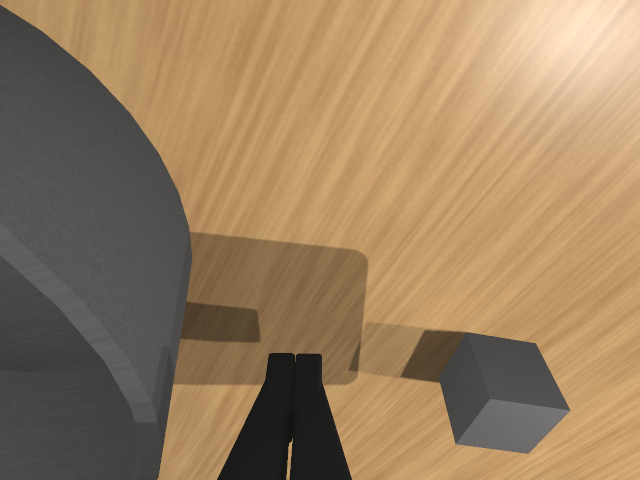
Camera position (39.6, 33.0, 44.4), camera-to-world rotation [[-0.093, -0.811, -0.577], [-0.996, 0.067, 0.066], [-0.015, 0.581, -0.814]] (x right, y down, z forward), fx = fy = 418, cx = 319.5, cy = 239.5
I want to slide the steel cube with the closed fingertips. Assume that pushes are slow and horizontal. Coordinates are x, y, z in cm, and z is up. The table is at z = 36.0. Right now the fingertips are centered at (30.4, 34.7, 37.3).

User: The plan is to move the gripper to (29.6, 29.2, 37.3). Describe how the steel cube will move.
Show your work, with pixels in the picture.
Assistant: The push goes from (296, 369) to (499, 379).
In the picture, it goes mostly right.
The center of mass is at (497, 392). Projected to the push's height, it's at (499, 398).
The push's line passes above the center of mass.
Pushing right, above the center of mass, turns it clockwise.
Answer: It slides, and turns clockwise by about 25° (seen from above).

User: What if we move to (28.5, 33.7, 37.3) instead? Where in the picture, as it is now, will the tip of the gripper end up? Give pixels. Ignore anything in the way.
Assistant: (338, 410)
